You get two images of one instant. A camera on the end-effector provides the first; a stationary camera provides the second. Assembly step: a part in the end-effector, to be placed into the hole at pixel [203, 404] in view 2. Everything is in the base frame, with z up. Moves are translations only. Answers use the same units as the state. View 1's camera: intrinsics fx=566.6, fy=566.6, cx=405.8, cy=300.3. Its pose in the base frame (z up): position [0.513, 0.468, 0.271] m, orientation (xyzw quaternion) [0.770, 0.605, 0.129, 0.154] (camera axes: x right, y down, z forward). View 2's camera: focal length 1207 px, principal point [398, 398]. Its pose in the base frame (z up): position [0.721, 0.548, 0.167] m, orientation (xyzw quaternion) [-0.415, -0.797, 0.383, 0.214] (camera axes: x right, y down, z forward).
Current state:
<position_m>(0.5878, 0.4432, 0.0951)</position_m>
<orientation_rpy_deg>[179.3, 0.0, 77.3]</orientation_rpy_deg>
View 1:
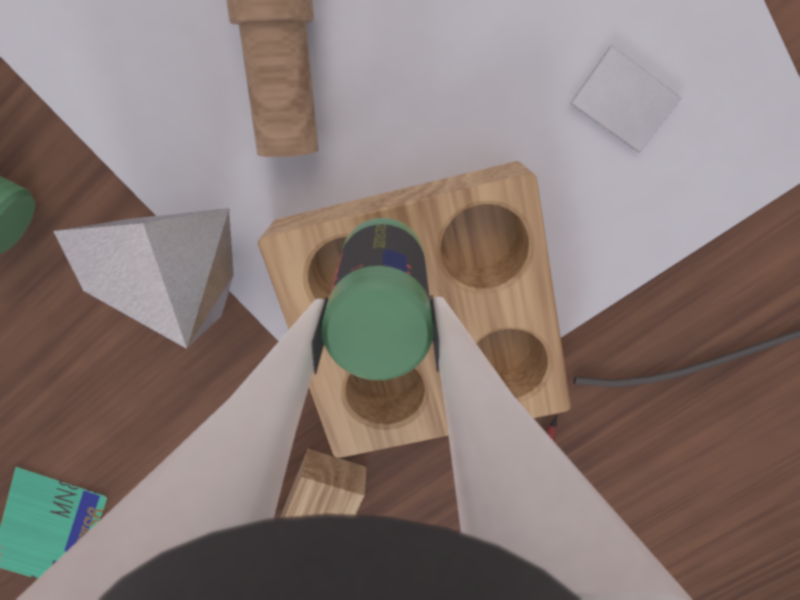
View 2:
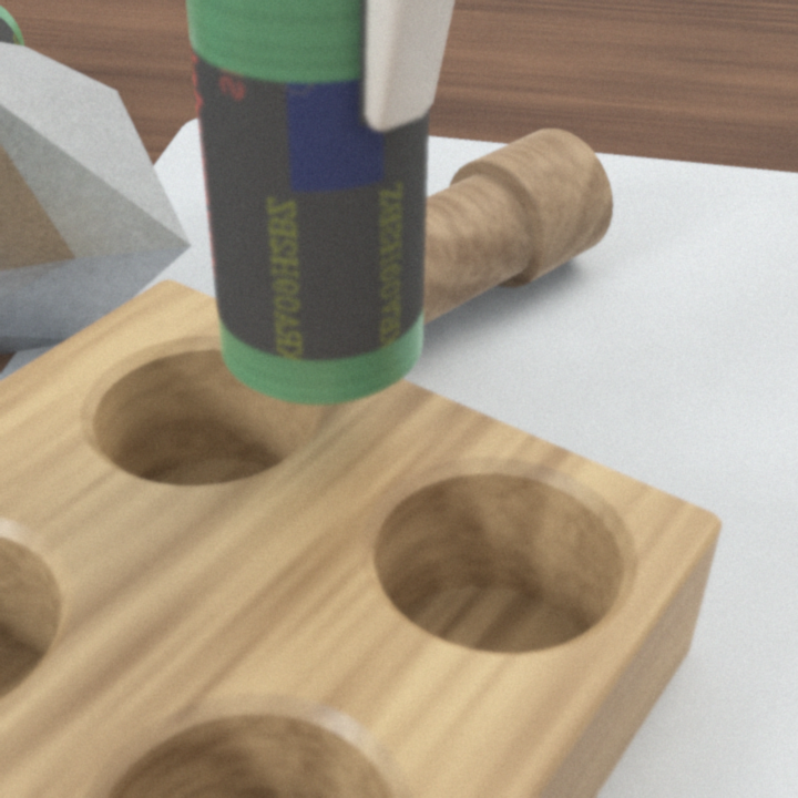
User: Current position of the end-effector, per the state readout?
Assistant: (0.5878, 0.4432, 0.0951)
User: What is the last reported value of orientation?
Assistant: [179.3, 0.0, 77.3]
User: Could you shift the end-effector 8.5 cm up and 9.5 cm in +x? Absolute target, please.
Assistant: (0.6828, 0.4432, 0.1801)
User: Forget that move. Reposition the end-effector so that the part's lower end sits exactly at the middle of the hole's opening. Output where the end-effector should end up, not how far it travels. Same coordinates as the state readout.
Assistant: (0.5994, 0.4249, 0.0820)
